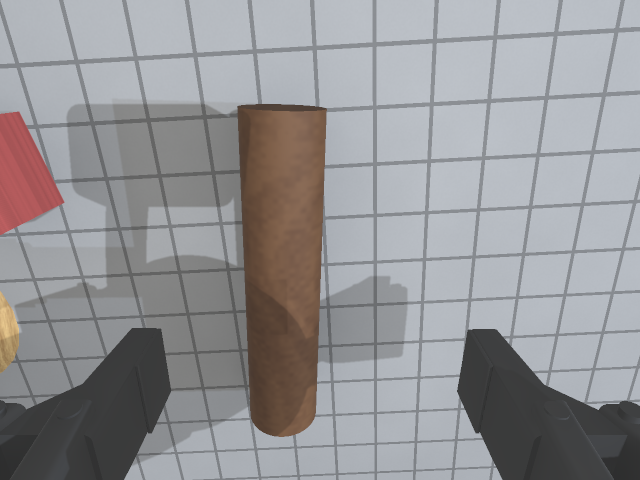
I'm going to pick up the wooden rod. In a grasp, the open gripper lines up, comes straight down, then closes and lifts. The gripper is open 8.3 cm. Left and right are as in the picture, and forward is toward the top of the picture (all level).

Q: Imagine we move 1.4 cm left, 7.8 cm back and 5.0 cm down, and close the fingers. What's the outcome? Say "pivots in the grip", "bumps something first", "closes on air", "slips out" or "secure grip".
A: closes on air

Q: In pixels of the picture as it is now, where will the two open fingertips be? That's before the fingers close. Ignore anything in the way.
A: (196, 427) and (374, 427)

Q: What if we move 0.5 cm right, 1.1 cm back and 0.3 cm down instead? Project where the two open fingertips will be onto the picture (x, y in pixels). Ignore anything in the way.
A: (192, 383) and (471, 383)
